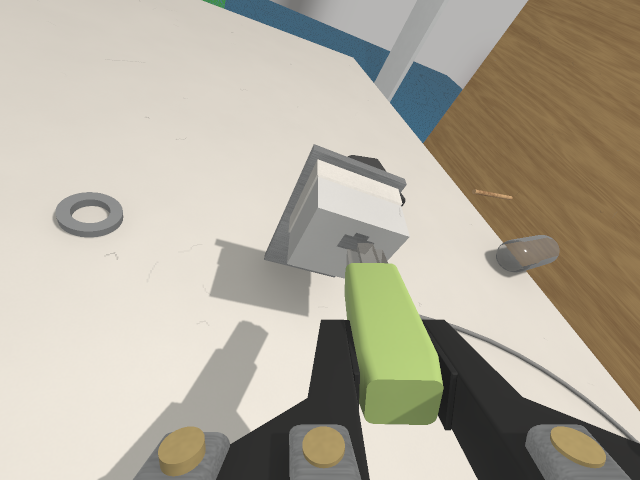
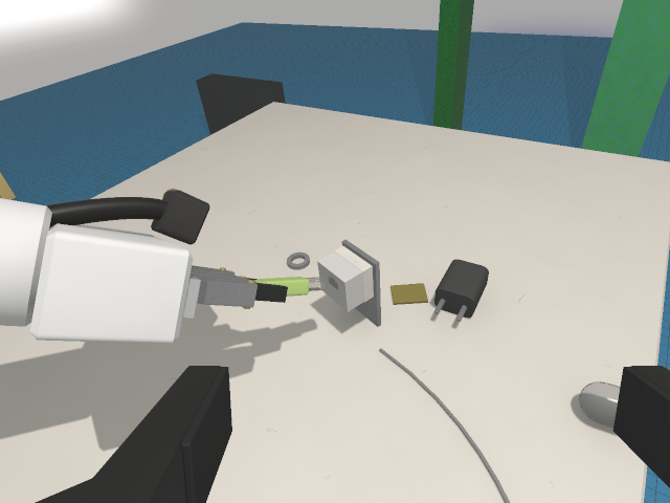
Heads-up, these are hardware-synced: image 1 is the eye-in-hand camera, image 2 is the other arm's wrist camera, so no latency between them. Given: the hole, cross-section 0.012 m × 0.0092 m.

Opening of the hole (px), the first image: (355, 244)
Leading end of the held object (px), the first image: (364, 258)
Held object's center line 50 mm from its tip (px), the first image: (396, 380)
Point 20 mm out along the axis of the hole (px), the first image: (360, 291)
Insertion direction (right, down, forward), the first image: [0.00, -0.73, 0.68]
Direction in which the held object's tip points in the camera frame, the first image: [0.02, -0.38, 0.92]
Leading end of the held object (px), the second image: (322, 284)
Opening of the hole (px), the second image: (333, 283)
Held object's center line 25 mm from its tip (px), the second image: (292, 286)
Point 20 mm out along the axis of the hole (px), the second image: (312, 295)
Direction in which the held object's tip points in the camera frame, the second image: [0.86, -0.02, 0.52]
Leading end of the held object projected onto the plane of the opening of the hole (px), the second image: (332, 278)
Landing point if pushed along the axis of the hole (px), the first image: (361, 235)

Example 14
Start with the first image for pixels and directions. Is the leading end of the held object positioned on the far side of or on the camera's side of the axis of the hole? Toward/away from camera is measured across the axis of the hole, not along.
Camera's side

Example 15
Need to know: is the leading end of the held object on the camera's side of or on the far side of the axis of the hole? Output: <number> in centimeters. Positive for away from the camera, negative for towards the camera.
-0.4

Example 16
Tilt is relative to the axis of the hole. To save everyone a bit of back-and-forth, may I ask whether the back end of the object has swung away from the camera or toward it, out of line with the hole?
Toward

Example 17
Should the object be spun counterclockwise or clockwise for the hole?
Clockwise

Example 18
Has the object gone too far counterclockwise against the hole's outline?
Yes

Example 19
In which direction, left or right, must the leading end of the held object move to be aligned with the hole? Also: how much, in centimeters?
Left, 0.2 cm

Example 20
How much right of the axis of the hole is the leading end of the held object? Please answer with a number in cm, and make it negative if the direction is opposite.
0.2

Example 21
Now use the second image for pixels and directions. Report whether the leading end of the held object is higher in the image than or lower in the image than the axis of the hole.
Higher
